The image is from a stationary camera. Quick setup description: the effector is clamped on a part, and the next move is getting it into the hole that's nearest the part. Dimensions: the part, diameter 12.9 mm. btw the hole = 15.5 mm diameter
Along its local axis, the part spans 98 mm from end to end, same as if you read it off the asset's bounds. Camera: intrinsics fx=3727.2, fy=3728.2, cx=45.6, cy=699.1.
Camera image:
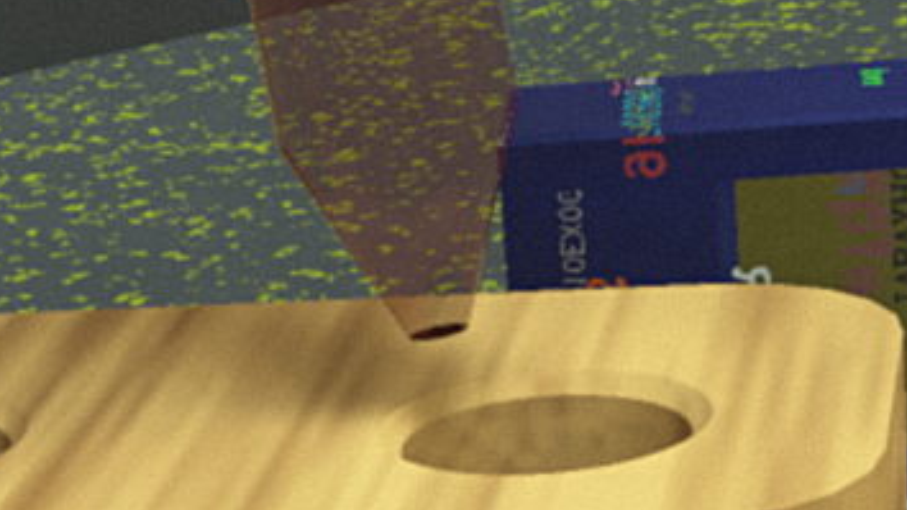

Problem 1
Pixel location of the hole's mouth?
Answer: [544, 420]

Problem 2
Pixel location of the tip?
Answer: [438, 332]

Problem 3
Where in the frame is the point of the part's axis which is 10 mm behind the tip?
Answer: [403, 150]

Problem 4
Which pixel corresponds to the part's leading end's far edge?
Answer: [438, 325]

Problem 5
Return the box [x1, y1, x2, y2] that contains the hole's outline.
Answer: [399, 375, 691, 468]

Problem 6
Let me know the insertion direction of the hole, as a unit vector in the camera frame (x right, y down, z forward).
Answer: [0.12, 0.92, 0.37]

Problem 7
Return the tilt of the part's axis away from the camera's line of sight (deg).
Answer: 77.0

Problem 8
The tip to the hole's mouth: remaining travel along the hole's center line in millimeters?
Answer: 4 mm

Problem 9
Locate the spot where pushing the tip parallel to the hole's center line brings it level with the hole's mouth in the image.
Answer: [444, 410]

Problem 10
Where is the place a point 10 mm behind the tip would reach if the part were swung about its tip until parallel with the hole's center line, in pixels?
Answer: [424, 149]

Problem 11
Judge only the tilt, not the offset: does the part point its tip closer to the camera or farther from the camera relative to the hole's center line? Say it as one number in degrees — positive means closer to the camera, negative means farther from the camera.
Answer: 3.3

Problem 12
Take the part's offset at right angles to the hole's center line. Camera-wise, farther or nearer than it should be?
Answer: Farther

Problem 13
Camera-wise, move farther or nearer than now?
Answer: Nearer

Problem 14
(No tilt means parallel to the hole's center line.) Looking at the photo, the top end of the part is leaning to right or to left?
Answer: left
